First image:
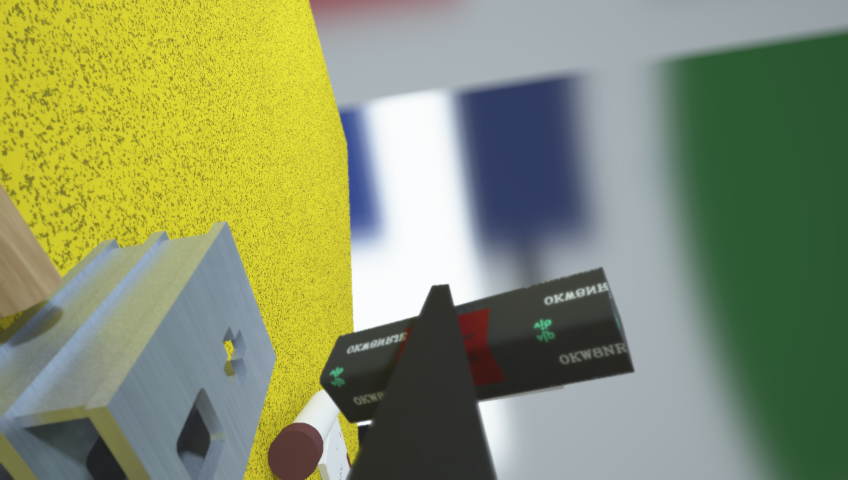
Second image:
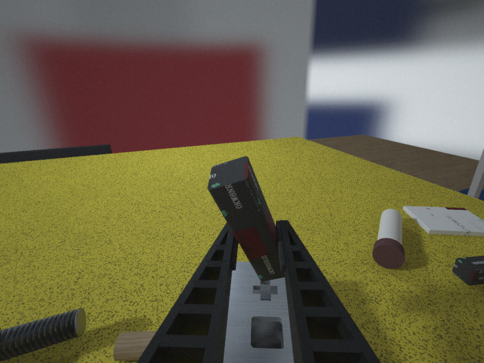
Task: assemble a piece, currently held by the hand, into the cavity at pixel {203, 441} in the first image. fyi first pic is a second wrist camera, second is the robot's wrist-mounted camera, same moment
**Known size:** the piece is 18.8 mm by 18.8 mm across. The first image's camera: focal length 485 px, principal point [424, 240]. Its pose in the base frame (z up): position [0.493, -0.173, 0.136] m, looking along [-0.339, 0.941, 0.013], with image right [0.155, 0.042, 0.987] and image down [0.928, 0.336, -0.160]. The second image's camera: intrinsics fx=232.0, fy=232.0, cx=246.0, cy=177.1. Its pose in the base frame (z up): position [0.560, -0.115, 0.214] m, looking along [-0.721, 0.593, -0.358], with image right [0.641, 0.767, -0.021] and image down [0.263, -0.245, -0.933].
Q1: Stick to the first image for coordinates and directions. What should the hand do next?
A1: Tilt the piece's rear end 23° further from the camera, pivoting on its tip. Shift the piece 10.0 mm toward the bottom of the picture and 16.6 mm nearer to the camera. Then push it straight in.
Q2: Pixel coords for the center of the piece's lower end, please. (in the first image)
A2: [345, 378]
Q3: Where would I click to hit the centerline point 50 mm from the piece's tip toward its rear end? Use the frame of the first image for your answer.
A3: [509, 341]
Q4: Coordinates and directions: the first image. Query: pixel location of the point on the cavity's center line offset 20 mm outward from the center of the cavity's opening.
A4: [282, 428]
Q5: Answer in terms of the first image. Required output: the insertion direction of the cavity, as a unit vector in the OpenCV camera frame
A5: [-0.99, 0.16, -0.01]
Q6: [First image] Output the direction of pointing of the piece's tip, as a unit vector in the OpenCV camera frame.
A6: [-0.89, 0.29, 0.36]
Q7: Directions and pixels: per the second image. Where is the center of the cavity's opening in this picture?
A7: [267, 331]
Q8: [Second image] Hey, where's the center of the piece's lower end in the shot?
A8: [273, 265]
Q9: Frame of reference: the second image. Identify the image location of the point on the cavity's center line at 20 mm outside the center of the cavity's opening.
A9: [267, 307]
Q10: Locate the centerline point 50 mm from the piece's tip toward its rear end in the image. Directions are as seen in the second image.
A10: [247, 211]
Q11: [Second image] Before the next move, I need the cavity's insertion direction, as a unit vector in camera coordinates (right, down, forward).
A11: [0.02, 0.93, 0.36]
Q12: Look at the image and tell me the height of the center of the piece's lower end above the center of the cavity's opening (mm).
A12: 33.9 mm
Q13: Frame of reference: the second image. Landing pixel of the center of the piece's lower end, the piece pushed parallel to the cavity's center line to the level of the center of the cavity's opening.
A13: [272, 304]
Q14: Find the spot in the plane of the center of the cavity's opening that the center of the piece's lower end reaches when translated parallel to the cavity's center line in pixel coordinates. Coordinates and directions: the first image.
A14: [229, 397]
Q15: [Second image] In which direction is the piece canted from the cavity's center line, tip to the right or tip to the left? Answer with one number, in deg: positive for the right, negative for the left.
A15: 16
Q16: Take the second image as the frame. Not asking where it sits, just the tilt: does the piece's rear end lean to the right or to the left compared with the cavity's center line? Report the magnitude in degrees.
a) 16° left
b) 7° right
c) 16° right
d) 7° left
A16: a
